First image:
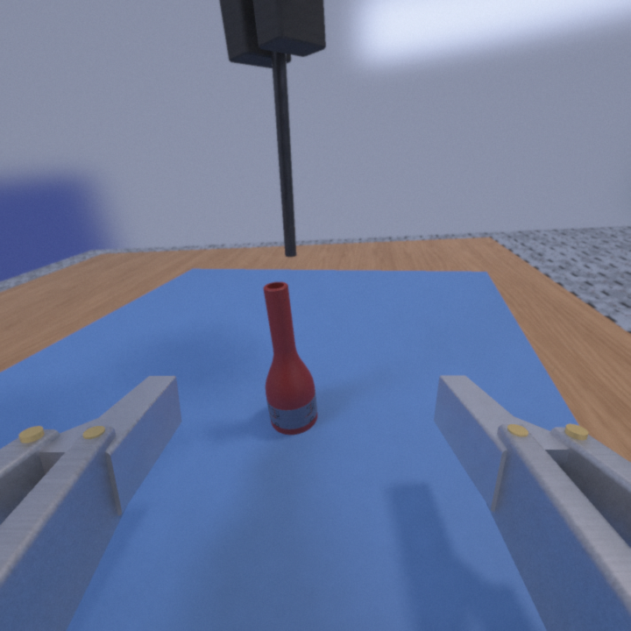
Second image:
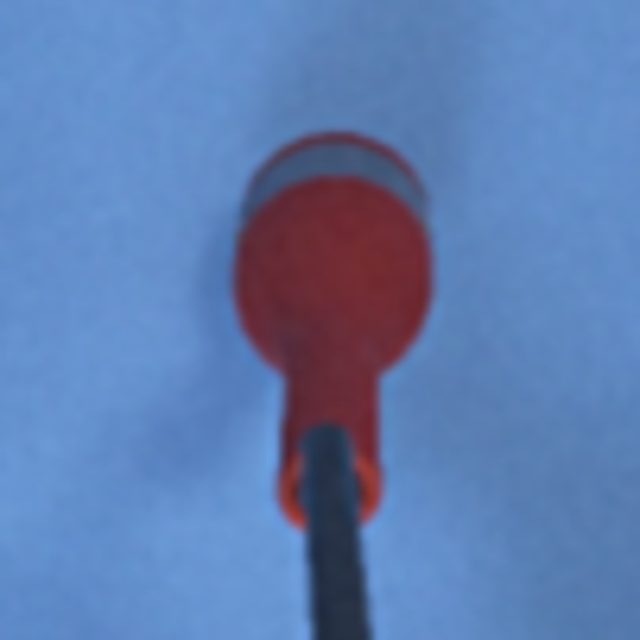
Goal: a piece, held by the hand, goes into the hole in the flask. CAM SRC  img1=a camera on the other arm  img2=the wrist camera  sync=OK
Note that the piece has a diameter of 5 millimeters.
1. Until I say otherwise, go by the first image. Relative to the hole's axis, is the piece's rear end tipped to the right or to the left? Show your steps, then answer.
Tip at [290, 255]
50 mm back along its center line: [282, 120]
If it were straight, that would be at [275, 120]
The difference has a component of 7.2 px to the right
At about 2.76 px/mm, that's 7.2 / 2.76 = 2.6 mm
Its rear end leans asin(2.6 / 50) = 3° that way, so its tip points to the left
Answer: Right
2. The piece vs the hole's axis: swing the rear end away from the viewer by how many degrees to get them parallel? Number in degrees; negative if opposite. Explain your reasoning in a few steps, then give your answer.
If it were straight, the piece would be seen about 75° from end-on
It's seen about 74° from end-on
Its rear end leans 75 - 74 = 1° toward the viewer, so its tip points away from the viewer
Answer: +1
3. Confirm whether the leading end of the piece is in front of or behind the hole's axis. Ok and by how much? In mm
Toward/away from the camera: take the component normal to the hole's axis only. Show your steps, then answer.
The first image: tip at [290, 255], hole at [275, 285]
The second image: tip at [325, 446], hole at [329, 493]
Let g be the gap along the axis, d the offset away from the first image's camera, and s the offset to the right in the first image
s ≈ 8.1 mm
In the first image it looks 12.0 mm out along the axis: 0.94 g + 0.34 d - 0.01 s = 12.0
In the second image it looks -0.4 mm across the axis (right is positive): -0.79 d + 0.61 s = -0.4
Solving: g = 10.4 mm, d = 6.8 mm
Answer: 6.8 mm behind
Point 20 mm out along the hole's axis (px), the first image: [268, 238]
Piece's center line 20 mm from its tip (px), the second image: [334, 545]
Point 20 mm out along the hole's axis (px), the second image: [327, 596]
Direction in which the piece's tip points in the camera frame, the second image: [0.03, -0.56, 0.83]
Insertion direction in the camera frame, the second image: [0.07, -0.59, 0.81]
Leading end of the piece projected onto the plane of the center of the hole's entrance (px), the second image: [327, 397]
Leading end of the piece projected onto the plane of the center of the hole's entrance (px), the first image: [293, 278]
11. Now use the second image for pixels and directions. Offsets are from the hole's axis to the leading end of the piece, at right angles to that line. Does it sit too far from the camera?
No.
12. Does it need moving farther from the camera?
Yes.
